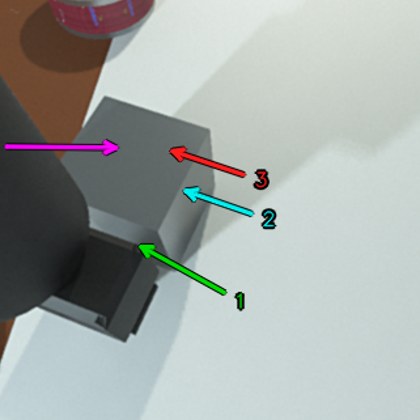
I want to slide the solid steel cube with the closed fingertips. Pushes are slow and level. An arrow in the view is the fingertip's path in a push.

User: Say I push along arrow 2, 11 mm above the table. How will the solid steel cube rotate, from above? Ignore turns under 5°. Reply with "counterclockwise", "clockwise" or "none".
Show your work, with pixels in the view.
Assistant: The push goes from (251, 213) to (186, 191).
In the view, it goes mostly left.
The center of mass is at (141, 187). Projected to the push's height, it's at (148, 203).
The push's line passes above the center of mass.
Pushing left, above the center of mass, turns it counterclockwise.
Answer: counterclockwise
